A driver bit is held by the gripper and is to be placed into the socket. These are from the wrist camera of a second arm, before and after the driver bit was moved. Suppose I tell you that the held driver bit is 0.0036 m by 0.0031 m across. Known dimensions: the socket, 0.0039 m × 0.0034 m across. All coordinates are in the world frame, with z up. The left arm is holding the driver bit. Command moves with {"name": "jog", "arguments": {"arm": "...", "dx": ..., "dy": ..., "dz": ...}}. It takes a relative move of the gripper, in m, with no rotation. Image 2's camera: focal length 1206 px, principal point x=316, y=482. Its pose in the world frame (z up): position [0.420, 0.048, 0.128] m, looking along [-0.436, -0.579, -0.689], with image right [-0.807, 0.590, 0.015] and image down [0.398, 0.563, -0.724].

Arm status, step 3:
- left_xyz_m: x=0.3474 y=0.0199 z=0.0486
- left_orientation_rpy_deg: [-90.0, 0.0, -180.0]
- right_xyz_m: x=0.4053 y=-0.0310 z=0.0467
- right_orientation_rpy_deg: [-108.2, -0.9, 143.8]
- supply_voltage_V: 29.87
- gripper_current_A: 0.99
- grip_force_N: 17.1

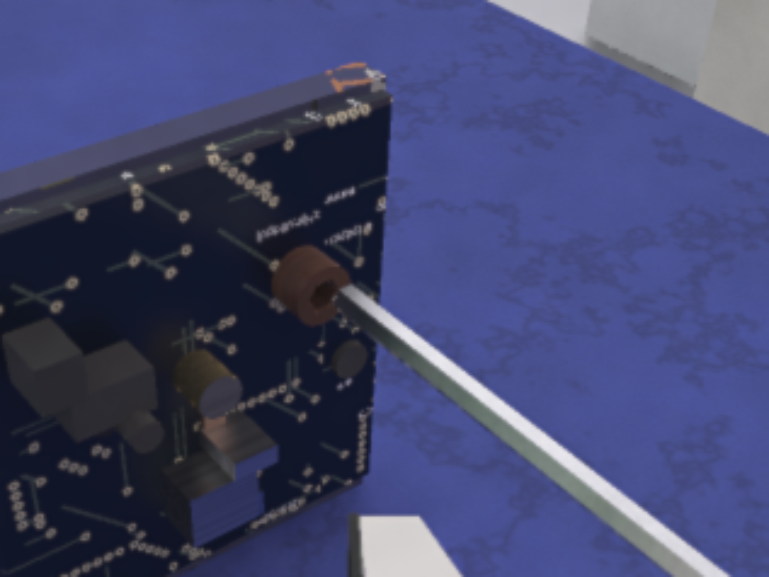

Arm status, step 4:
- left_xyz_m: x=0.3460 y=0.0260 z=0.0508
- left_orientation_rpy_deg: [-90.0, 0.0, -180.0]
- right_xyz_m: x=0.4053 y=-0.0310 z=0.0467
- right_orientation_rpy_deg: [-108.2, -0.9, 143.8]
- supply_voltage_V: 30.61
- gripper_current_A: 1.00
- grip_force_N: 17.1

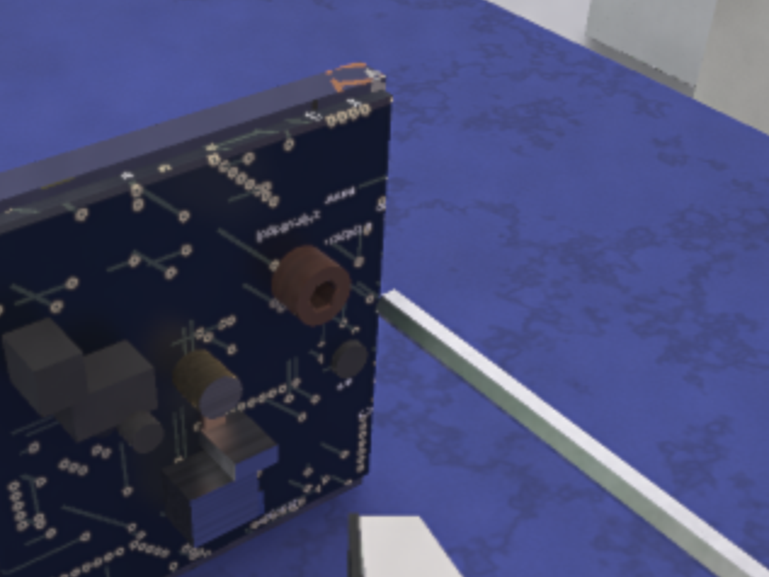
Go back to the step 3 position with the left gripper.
{"name": "jog", "arguments": {"arm": "left", "dx": 0.0014, "dy": -0.0061, "dz": -0.0022}}
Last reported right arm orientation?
[-108.2, -0.9, 143.8]
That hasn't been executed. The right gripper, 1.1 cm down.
{"name": "jog", "arguments": {"arm": "right", "dx": 0.0000, "dy": 0.0000, "dz": -0.0110}}
